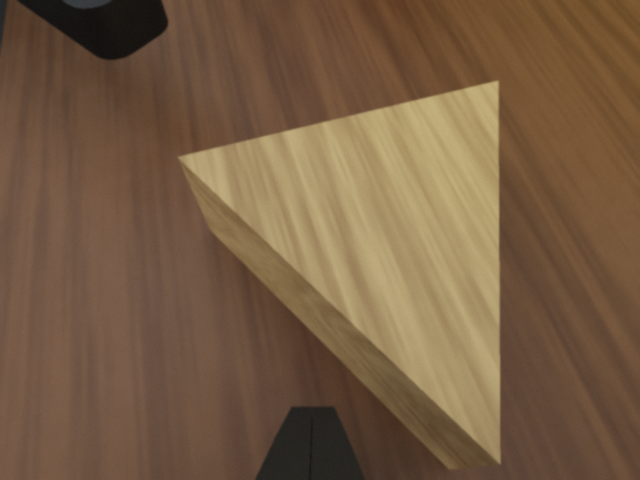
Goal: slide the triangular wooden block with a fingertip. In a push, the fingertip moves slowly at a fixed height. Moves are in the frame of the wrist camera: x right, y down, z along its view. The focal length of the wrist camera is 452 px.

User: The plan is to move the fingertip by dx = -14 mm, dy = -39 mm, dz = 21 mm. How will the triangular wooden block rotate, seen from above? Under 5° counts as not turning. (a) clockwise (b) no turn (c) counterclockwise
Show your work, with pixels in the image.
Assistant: The push goes from [313, 422] to [259, 230].
In the image, it goes mostly up.
The center of mass is at [376, 241]. Projected to the push's height, it's at [373, 253].
The push's line passes left of the center of mass.
Pushing up, left of the center of mass, turns it clockwise.
Answer: a

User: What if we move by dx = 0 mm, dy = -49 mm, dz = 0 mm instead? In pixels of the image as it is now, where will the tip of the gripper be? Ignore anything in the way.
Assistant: [311, 175]

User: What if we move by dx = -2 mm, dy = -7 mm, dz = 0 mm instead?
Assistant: [303, 389]
